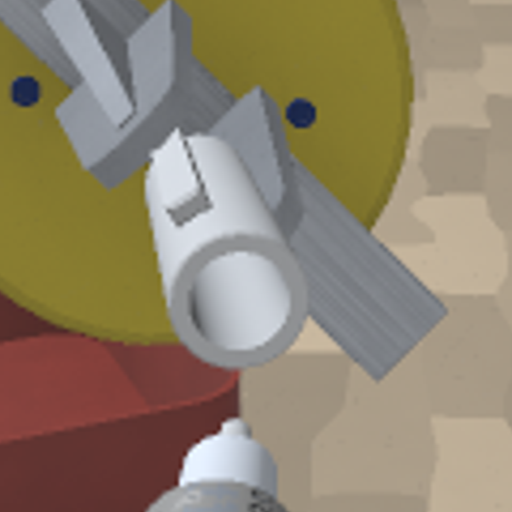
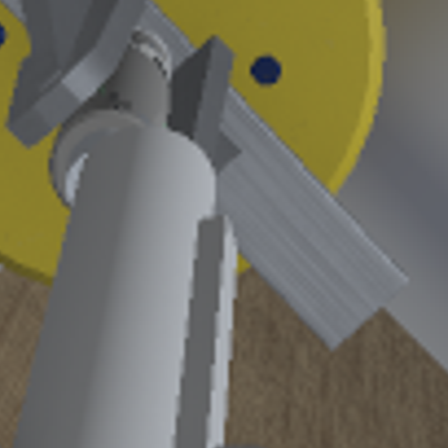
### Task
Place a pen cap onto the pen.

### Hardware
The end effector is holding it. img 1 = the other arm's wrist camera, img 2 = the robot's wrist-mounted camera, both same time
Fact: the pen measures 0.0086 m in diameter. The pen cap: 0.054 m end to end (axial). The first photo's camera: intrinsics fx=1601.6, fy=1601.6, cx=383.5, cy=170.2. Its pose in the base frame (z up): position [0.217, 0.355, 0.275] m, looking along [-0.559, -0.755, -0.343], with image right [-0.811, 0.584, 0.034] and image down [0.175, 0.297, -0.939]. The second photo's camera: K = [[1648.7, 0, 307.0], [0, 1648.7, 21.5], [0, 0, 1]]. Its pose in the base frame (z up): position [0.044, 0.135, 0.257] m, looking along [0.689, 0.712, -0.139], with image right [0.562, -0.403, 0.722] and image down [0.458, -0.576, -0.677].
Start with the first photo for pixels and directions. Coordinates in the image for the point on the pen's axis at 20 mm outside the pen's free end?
[253, 310]
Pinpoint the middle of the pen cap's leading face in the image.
[239, 301]
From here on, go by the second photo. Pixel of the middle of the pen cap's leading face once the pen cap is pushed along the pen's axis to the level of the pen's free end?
[149, 158]
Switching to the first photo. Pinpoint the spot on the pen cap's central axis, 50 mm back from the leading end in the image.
[200, 192]
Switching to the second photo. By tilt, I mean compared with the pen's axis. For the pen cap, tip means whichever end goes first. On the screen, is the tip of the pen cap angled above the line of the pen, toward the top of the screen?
Yes
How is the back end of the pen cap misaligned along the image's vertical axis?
Tilted down
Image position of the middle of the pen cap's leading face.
[147, 183]
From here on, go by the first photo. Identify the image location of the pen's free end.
[236, 431]
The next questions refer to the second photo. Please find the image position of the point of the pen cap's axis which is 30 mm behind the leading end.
[113, 384]
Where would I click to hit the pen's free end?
[100, 199]
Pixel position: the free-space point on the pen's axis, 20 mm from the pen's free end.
[89, 253]
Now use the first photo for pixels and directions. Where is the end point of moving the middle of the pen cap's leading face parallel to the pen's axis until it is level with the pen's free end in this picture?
[229, 368]
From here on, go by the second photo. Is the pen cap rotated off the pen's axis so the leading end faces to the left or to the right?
right
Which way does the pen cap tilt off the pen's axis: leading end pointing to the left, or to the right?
right
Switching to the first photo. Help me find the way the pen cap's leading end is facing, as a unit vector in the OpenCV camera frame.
[0.18, 0.18, -0.97]
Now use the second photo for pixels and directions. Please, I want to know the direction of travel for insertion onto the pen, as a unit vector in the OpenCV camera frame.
[-0.07, -0.13, 0.99]
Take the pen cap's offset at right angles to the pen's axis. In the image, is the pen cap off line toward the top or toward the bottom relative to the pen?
Toward the top
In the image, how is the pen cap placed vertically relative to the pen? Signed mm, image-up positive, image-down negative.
+4.1 mm
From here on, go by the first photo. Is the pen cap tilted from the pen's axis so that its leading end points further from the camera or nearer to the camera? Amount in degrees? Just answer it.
nearer, 17°
